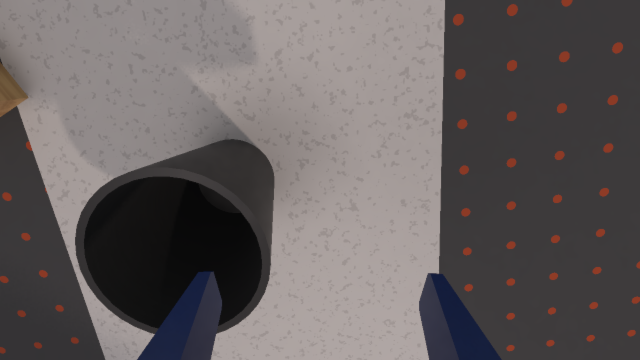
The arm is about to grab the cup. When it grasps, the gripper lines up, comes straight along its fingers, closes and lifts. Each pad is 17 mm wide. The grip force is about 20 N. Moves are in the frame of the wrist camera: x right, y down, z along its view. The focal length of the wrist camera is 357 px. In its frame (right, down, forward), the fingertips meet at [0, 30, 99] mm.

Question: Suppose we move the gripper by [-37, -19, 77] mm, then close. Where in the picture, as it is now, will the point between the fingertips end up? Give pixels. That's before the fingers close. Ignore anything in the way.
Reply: [244, 201]

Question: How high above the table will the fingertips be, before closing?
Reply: 71 mm

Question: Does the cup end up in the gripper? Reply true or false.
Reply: true

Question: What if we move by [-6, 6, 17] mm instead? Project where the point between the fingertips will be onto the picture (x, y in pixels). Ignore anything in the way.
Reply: [302, 290]

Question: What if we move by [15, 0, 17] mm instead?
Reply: [367, 271]

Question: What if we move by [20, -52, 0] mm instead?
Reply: [391, 98]

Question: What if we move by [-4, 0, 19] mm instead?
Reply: [306, 270]
